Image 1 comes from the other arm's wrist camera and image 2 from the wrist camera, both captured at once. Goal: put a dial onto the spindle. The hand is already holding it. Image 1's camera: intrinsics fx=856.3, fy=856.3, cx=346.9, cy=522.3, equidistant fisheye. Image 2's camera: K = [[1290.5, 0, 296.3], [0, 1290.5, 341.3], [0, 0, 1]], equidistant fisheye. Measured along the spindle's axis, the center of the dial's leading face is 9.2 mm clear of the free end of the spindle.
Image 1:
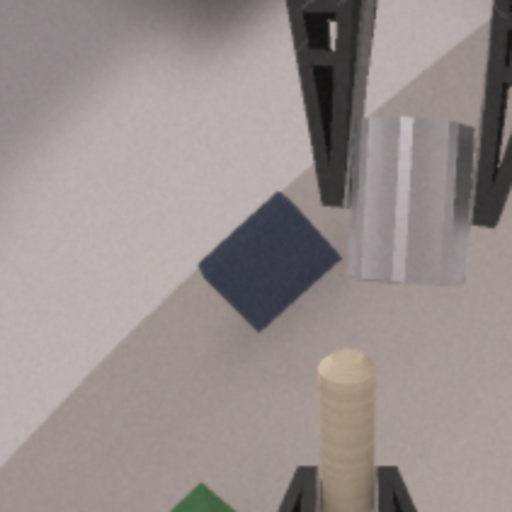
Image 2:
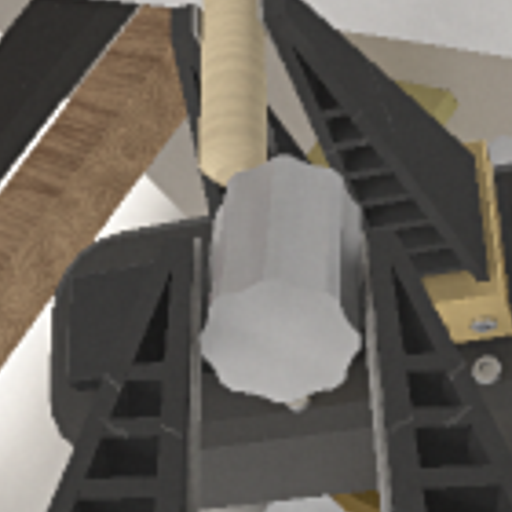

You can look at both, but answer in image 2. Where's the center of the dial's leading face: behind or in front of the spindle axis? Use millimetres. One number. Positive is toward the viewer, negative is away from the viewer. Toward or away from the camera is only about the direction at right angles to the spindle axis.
6

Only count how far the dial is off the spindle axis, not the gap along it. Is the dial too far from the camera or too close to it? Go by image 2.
Too close to the camera, by 6 mm.

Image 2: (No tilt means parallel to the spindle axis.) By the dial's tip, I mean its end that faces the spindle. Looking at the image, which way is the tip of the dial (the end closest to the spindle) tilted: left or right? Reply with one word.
right

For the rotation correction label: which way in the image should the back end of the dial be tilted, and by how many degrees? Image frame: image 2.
Right, 4.0°

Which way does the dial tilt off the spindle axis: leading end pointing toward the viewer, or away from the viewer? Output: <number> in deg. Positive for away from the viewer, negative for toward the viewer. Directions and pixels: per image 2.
22.2

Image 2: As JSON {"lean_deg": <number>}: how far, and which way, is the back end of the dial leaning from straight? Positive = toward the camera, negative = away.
{"lean_deg": 22.2}
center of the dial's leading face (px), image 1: [406, 280]
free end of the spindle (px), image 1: [347, 357]
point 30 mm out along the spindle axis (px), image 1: [347, 137]
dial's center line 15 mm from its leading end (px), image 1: [412, 166]
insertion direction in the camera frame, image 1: [0.00, 0.73, 0.68]
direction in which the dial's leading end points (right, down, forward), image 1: [-0.05, 0.94, 0.35]
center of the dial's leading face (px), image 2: [288, 215]
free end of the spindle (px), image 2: [233, 176]
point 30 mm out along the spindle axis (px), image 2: [233, 420]
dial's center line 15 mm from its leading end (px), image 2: [281, 305]
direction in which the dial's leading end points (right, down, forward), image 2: [0.04, -0.66, 0.75]
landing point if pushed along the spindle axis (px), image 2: [286, 143]
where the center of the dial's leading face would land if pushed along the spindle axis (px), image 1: [403, 341]

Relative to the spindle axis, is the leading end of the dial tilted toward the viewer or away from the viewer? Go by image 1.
toward

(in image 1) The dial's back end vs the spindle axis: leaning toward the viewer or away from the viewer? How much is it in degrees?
away, 22.4°
